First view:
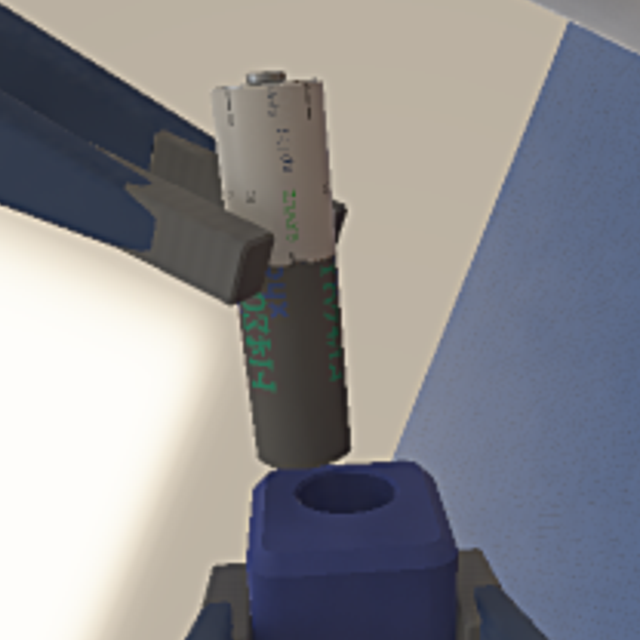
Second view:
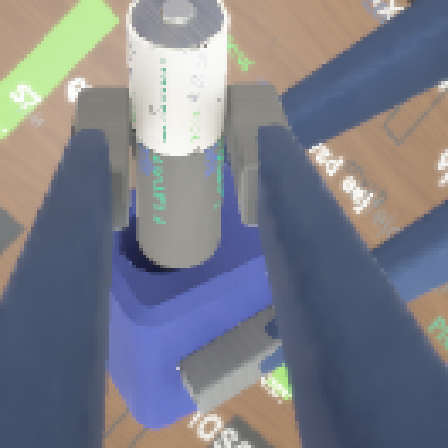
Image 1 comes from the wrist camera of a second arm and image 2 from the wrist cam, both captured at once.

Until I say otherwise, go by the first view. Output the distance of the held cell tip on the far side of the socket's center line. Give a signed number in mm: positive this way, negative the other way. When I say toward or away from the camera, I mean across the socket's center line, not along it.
-0.4
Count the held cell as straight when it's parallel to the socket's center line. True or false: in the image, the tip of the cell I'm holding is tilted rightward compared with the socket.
True
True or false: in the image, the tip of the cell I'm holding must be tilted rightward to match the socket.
False
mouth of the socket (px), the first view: (346, 489)
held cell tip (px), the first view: (304, 452)
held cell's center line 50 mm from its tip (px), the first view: (266, 83)
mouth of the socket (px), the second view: (161, 236)
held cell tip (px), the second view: (179, 235)
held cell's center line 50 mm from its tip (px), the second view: (177, 16)
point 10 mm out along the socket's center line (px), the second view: (160, 200)
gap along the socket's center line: 6.8 mm
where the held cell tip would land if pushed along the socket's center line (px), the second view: (179, 259)
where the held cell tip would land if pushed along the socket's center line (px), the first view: (307, 493)
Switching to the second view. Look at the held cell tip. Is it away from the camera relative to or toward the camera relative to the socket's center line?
toward
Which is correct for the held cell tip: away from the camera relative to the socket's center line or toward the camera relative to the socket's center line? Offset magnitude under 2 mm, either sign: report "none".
toward
